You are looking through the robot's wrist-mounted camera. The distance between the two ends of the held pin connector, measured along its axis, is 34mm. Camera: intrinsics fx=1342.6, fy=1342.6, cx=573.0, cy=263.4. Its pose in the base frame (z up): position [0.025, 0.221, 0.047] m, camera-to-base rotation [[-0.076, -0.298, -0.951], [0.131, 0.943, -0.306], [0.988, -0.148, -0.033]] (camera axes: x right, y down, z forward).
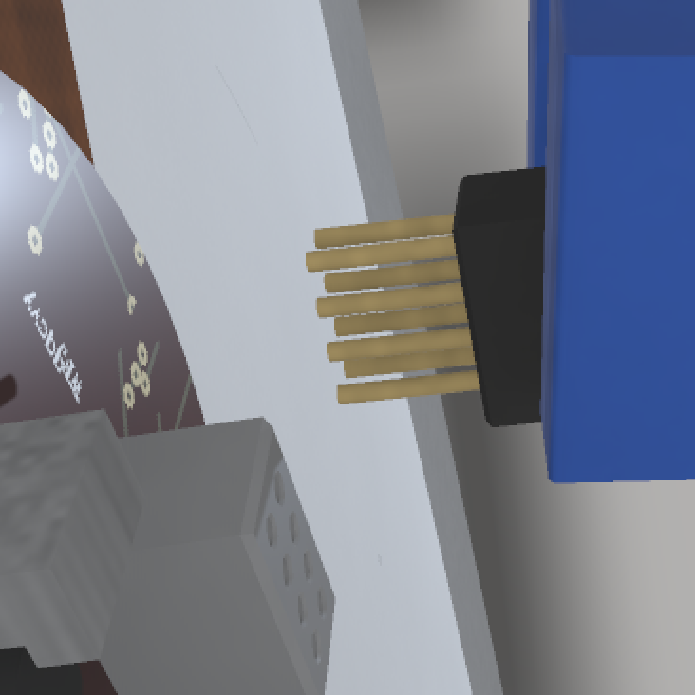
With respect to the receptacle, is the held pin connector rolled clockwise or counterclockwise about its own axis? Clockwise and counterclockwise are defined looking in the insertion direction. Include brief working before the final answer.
Across its tip, its midline runs from x=310, y=243 to x=343, y=387
Matched to the receptacle, that would run from x=308, y=249 to x=345, y=380
So it's rolled about 8° clockwise
=> Clockwise
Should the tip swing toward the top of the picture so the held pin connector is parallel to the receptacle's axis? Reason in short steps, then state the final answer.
Tip at x=327, y=317
10 mm back along its center line: x=524, y=295
If it were straight, that would be at x=523, y=288
The difference has a component of 7.6 px toward the bottom of the picture
At about 19.9 px/mm, that's 7.6 / 19.9 = 0.4 mm
Its rear end leans asin(0.4 / 10) = 2° that way, so its tip points toward the top of the picture
=> No
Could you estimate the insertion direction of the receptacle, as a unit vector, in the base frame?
[0.00, 0.00, -1.00]
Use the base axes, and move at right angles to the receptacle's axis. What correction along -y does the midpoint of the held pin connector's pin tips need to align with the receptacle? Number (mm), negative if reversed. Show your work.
Move toward the bottom of the picture ≈ 11.5 mm, along [-0.21, 0.98, 0.00]
Move to the far side ≈ -6.2 mm, along [-0.98, -0.21, 0.00]
y: 11.5 × 0.98 + -6.2 × -0.21 = 12.6 mm
=> -12.6
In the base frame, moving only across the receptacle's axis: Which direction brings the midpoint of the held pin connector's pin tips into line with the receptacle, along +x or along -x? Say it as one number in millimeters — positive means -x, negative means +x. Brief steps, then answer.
Move toward the bottom of the picture ≈ 11.5 mm, along [-0.21, 0.98, 0.00]
Move to the far side ≈ -6.2 mm, along [-0.98, -0.21, 0.00]
x: 11.5 × -0.21 + -6.2 × -0.98 = 3.7 mm
=> -3.7
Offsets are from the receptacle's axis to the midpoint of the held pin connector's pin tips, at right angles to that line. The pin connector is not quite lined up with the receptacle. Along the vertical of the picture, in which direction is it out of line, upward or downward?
Upward
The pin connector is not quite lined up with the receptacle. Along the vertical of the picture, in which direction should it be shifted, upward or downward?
Downward
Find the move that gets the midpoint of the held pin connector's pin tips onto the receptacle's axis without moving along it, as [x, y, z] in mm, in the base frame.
[3.6, 12.6, 0.0]
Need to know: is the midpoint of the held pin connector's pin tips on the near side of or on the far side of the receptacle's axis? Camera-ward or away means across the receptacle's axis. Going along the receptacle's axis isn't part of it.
Far side
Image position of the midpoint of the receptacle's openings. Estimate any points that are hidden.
x=298, y=568
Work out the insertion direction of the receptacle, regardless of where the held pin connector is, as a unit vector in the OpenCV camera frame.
[-0.99, 0.15, 0.03]
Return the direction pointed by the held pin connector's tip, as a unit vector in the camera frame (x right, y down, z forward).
[-0.99, 0.11, 0.04]
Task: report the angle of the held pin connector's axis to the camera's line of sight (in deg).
77°
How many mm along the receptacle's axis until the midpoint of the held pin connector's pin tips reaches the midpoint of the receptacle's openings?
1.4 mm
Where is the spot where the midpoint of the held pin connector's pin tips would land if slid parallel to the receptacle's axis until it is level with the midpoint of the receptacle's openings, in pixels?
x=301, y=321
